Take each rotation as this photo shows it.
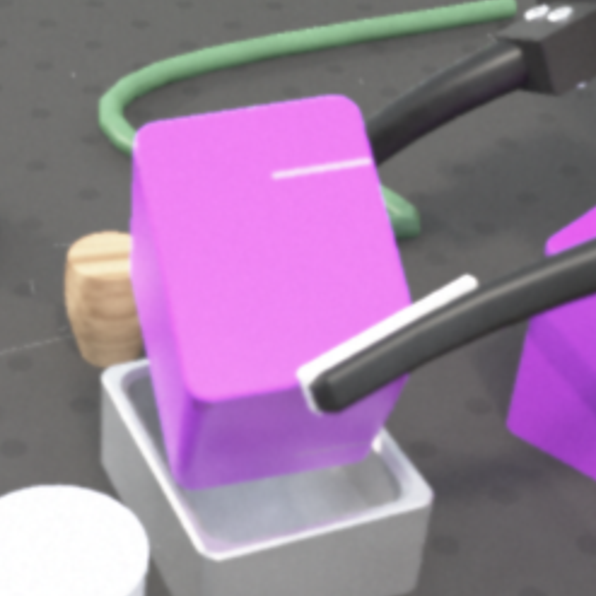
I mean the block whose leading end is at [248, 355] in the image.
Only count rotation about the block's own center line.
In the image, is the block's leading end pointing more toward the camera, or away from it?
away
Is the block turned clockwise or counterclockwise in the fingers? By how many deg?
clockwise, 20°
